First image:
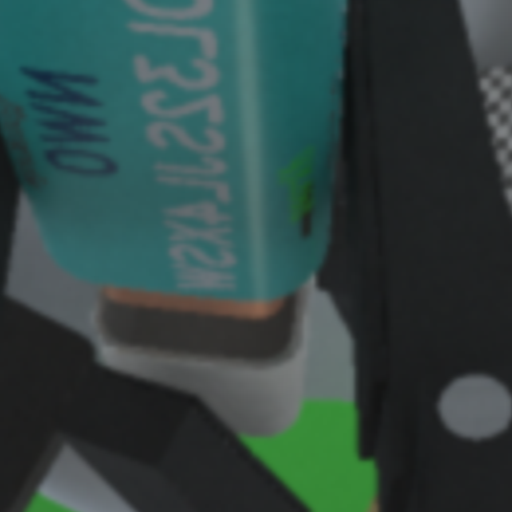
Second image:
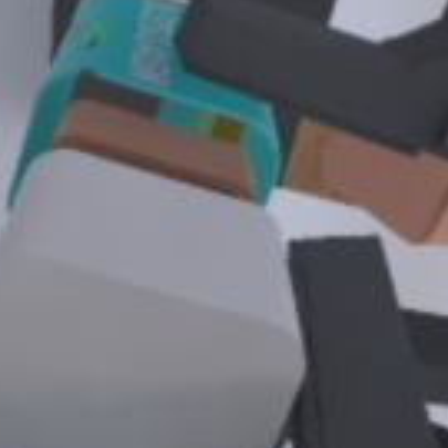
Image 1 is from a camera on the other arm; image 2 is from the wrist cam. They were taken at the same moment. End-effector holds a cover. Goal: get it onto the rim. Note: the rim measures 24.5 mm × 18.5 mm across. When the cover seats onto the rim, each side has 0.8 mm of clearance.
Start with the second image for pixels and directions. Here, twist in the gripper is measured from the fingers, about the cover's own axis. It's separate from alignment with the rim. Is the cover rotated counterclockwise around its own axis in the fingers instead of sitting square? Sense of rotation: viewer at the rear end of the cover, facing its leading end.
no

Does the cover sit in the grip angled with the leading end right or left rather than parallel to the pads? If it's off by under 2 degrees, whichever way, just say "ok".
ok

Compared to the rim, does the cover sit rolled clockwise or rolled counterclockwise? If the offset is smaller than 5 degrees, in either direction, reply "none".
none

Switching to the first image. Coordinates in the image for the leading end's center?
[209, 245]

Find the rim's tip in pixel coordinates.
[205, 204]

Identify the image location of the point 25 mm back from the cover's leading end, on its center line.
[218, 323]

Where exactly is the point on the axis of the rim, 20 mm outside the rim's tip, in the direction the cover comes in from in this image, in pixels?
[214, 277]

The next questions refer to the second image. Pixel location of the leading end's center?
[135, 267]

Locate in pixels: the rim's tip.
[136, 230]

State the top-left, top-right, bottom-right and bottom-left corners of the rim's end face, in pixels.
[56, 128], [262, 190], [212, 324], [14, 266]

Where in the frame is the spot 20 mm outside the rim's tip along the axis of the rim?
[126, 310]

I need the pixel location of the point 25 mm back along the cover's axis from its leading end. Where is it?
[121, 388]

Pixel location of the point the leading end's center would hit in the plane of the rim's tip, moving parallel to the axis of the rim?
[139, 231]

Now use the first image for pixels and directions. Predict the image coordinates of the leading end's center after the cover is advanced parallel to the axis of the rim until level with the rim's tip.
[204, 207]
